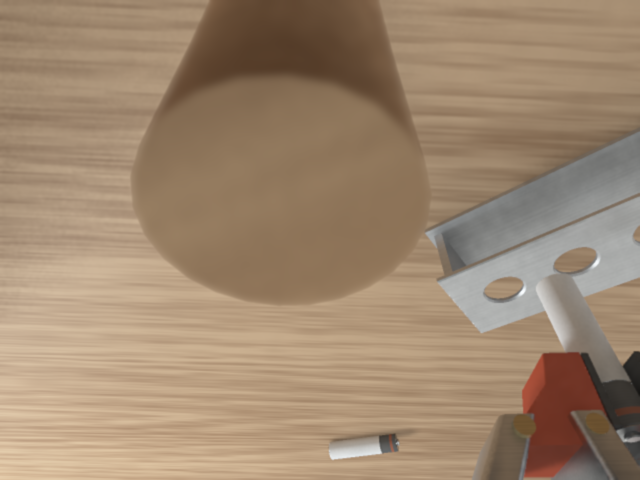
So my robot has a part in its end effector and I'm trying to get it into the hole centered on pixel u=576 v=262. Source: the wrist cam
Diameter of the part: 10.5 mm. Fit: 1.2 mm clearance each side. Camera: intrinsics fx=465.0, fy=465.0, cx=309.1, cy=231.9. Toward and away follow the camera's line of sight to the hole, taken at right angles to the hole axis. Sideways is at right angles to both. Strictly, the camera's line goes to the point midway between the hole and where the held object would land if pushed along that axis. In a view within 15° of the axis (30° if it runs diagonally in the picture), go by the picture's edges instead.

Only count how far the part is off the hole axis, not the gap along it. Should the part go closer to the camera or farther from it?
Farther
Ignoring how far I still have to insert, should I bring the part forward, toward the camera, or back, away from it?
I should bring it back.
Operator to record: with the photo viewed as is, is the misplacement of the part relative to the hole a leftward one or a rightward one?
Leftward
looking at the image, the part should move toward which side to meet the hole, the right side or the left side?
the right side
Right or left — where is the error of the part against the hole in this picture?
Left
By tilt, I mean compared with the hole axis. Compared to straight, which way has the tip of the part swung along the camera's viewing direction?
Toward the camera
